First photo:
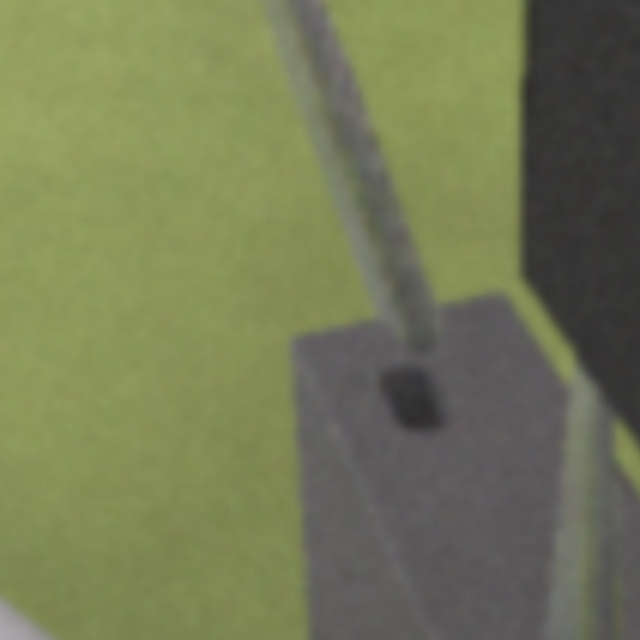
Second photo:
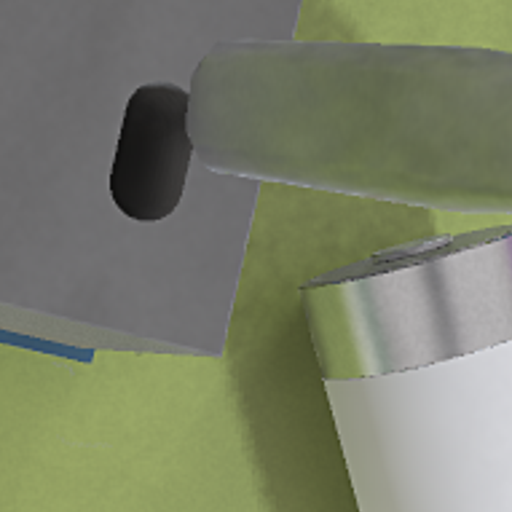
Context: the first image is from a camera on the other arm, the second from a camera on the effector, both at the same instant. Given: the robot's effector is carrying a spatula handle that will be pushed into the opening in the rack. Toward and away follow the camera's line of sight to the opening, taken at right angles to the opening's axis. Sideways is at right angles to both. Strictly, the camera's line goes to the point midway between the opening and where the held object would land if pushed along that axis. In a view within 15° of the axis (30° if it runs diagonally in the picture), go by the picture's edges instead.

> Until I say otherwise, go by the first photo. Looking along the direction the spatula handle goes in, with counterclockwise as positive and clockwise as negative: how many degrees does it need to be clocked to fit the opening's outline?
-9°
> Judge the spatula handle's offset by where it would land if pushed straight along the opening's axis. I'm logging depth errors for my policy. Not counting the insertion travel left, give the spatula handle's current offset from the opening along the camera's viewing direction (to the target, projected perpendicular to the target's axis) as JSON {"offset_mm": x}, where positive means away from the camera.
{"offset_mm": -3.6}
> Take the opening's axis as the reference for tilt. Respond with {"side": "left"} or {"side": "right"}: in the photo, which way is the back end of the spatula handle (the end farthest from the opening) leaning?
{"side": "left"}
